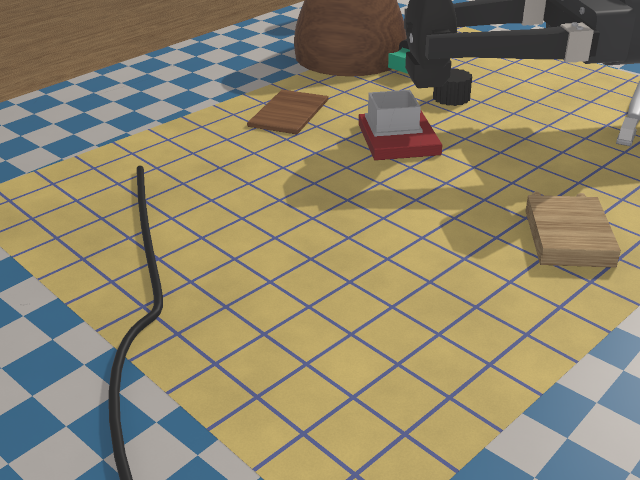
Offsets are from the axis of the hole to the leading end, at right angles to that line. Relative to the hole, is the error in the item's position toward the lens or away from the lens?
Away from the lens
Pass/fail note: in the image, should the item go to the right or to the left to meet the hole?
To the left
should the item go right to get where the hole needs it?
no
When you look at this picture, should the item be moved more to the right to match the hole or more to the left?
left
